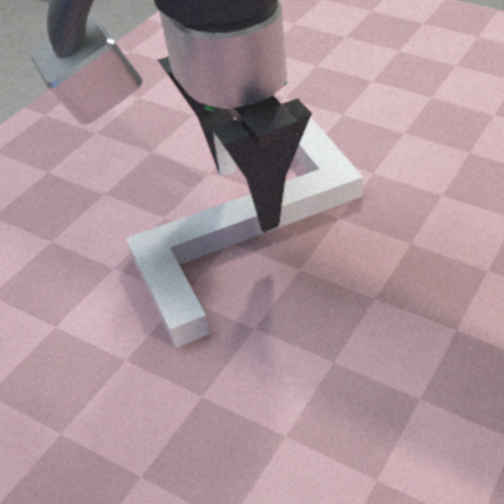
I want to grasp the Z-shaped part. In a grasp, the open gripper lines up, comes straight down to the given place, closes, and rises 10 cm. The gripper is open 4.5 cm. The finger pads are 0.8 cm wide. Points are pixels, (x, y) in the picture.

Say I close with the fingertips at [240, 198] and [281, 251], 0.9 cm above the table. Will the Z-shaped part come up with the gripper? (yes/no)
yes
